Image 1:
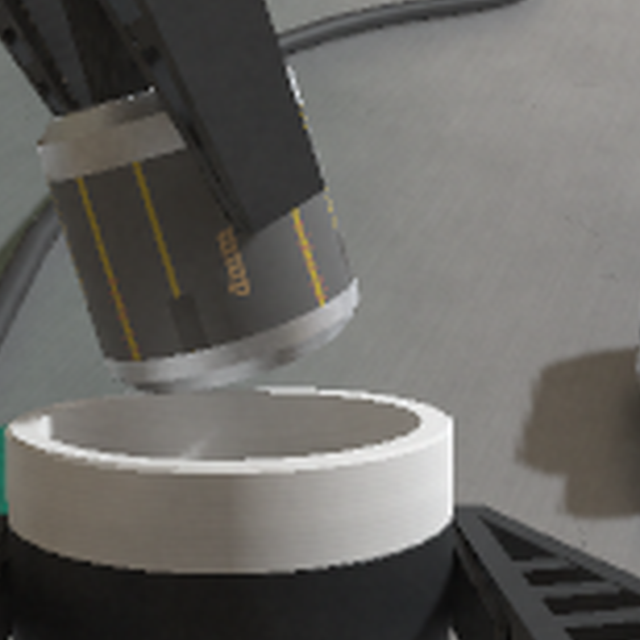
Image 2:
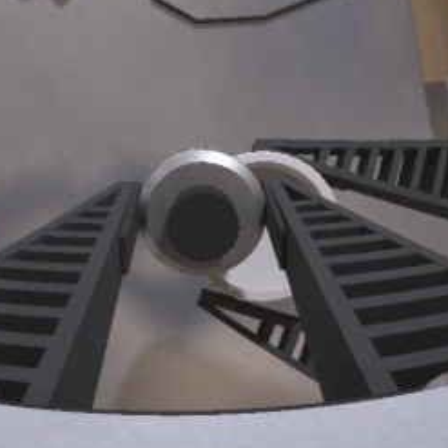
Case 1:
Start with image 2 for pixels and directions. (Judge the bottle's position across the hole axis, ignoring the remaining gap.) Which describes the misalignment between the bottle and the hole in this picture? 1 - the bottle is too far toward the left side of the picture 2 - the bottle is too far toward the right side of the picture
1

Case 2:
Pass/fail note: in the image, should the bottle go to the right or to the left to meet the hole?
To the right

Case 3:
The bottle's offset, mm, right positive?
-15.3 mm

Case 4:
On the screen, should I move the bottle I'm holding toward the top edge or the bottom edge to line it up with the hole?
bottom

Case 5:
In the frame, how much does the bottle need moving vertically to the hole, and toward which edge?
7.0 mm, toward the bottom edge

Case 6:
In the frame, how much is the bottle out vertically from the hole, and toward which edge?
7.0 mm, toward the top edge

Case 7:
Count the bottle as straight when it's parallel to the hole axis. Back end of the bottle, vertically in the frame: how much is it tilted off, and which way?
17°, down
